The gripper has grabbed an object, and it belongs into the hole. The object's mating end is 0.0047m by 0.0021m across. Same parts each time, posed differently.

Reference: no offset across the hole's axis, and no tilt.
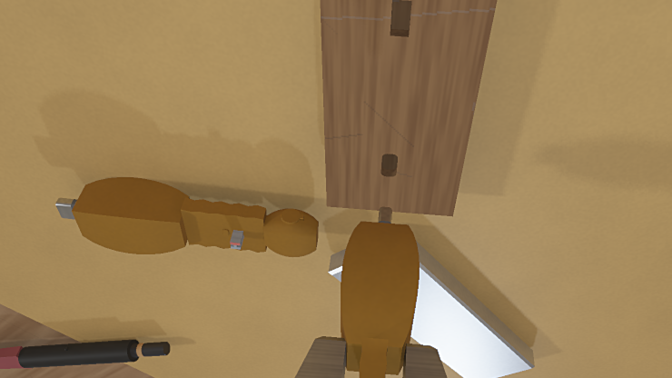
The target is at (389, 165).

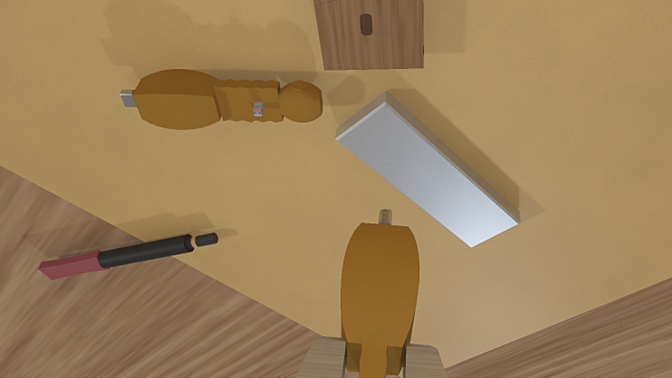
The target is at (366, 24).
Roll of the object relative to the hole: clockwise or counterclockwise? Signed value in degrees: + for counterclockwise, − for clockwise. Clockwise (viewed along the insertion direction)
-6
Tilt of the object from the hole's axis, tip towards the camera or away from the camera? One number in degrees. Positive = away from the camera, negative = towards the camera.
1

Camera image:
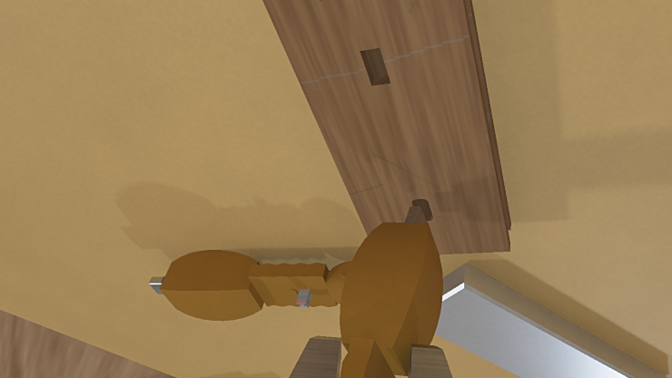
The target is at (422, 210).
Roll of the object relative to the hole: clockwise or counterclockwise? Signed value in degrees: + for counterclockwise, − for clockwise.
1
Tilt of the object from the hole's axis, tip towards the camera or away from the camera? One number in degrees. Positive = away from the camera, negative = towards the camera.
-2

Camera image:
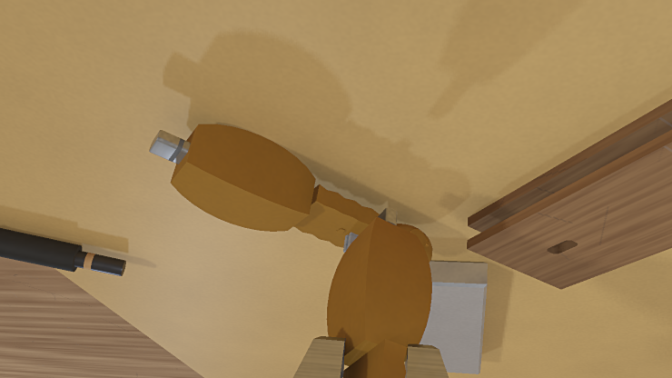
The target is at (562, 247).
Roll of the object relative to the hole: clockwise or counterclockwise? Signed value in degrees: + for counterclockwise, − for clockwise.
2
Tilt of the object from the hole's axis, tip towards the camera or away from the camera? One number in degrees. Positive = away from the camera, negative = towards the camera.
11

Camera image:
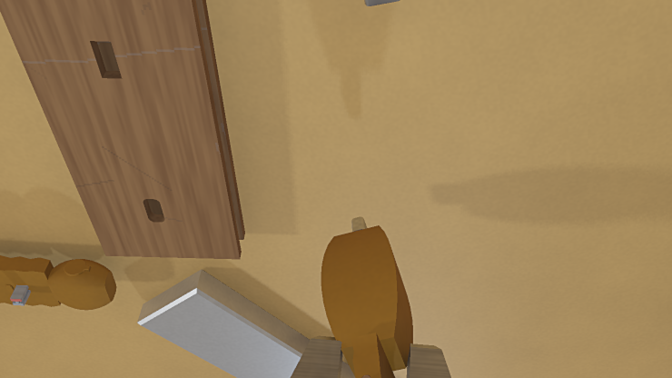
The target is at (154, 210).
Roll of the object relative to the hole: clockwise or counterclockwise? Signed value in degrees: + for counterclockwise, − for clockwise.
16
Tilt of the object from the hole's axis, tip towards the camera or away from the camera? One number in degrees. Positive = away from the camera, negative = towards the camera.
4

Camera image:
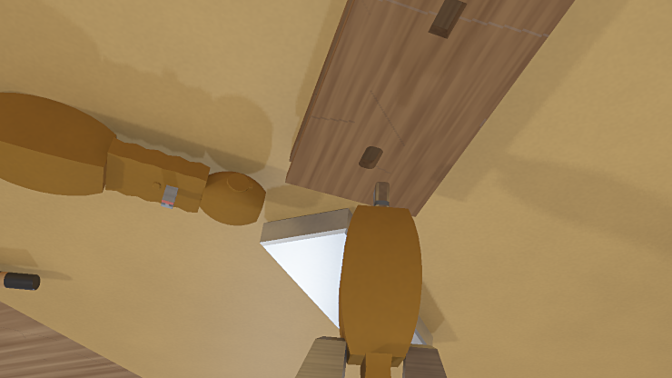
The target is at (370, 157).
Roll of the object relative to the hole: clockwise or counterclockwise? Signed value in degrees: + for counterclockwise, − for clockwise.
14
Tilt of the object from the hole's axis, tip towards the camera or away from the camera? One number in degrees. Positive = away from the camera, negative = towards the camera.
-12

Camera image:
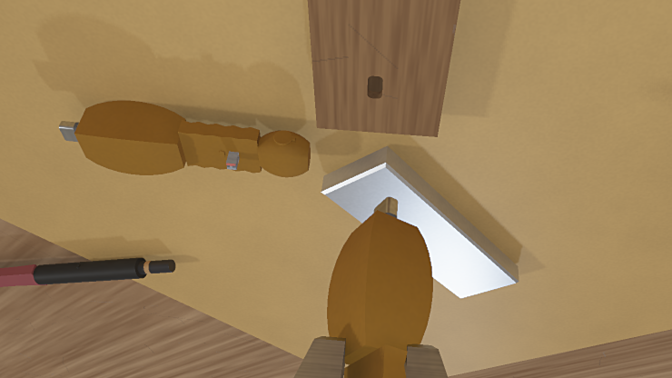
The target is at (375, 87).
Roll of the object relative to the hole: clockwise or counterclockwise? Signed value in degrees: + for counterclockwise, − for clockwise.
-30
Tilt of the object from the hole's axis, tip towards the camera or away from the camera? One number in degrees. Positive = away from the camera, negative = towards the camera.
0

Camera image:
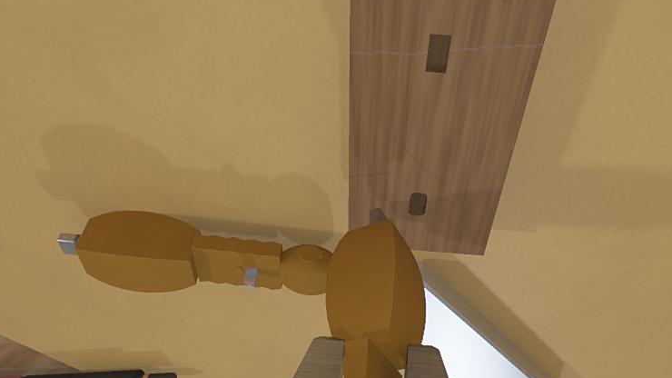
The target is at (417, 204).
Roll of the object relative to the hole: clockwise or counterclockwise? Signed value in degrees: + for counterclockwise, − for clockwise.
28
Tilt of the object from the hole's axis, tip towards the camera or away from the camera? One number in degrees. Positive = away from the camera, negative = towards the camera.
1
